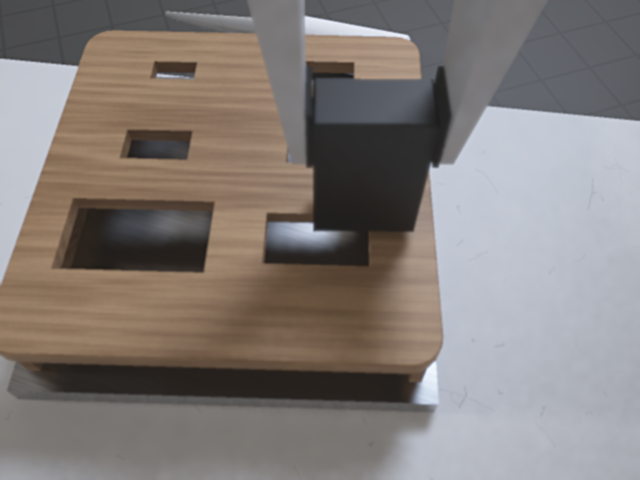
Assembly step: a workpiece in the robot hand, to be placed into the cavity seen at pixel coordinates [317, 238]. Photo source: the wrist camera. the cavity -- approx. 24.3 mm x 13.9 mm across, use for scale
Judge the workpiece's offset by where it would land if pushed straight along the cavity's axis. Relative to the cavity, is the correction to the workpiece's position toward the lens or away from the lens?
Toward the lens
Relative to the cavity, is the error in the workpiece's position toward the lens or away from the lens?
Away from the lens
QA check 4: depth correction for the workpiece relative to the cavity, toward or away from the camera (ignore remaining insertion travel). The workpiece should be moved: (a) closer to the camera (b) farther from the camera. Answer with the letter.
a
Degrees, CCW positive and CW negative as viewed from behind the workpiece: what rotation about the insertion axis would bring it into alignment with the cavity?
-2°
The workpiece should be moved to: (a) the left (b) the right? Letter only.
a
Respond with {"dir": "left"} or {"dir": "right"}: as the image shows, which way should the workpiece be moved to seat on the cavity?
{"dir": "left"}
